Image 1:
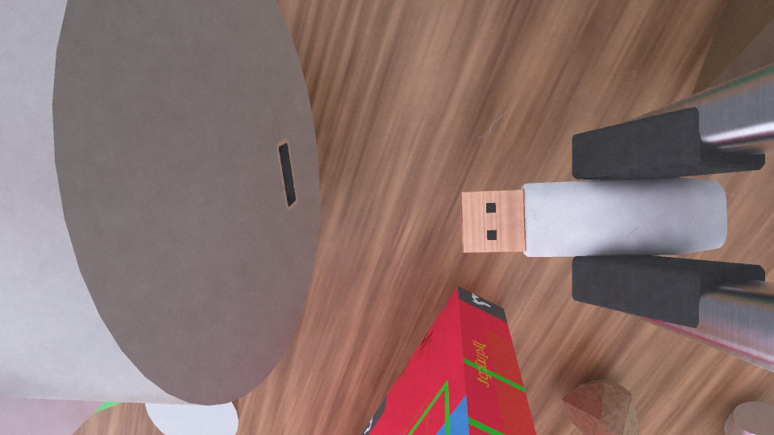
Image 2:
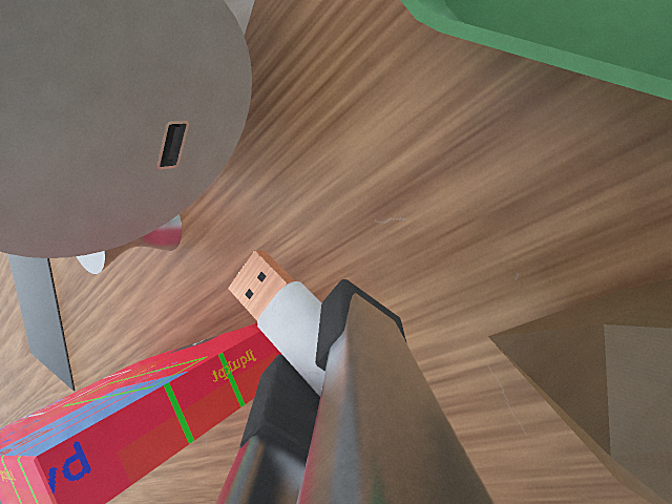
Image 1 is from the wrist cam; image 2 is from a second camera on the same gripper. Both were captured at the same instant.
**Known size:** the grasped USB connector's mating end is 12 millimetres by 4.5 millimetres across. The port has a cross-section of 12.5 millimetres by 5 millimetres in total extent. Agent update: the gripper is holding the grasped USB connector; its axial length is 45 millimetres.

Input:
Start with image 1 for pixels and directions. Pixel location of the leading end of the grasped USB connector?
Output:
(461, 222)
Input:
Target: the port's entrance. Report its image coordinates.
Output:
(287, 174)
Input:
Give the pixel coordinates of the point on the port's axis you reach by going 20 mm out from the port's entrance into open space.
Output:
(384, 170)
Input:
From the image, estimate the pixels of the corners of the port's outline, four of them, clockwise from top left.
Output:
(278, 146), (287, 142), (296, 200), (288, 207)
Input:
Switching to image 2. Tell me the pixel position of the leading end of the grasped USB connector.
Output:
(246, 269)
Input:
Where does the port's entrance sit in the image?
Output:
(172, 145)
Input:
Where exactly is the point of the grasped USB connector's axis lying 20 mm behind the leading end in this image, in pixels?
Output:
(301, 327)
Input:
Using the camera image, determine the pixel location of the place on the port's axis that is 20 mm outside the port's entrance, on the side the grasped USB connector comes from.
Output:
(221, 194)
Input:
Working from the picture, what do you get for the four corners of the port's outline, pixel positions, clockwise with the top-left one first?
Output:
(168, 124), (186, 123), (176, 165), (159, 167)
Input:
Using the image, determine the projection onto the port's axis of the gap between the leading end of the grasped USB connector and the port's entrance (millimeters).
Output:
34.9 mm
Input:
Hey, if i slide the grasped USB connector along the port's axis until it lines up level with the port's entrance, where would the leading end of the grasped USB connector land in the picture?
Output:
(162, 181)
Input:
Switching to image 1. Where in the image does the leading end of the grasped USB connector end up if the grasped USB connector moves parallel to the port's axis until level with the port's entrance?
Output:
(294, 226)
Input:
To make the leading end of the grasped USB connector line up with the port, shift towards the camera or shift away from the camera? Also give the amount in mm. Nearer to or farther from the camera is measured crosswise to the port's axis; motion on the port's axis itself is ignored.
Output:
Towards, 2.9 mm
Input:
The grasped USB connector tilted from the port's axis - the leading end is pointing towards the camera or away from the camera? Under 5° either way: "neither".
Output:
neither
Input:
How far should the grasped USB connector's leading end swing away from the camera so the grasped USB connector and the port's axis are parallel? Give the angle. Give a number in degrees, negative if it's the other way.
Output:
-2
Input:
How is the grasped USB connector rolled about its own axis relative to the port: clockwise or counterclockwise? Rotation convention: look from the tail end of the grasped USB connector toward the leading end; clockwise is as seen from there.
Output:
Clockwise
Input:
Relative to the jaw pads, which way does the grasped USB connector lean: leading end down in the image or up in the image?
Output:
Down
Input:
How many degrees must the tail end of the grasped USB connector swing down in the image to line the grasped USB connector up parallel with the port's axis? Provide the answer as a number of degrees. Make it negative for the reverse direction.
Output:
1
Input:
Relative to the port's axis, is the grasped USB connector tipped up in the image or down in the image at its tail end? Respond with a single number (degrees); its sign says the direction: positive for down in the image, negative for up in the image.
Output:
-1
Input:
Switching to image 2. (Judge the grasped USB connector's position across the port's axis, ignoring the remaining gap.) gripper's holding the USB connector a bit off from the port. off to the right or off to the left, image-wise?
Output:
to the left
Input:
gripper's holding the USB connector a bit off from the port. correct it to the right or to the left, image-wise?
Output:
to the right
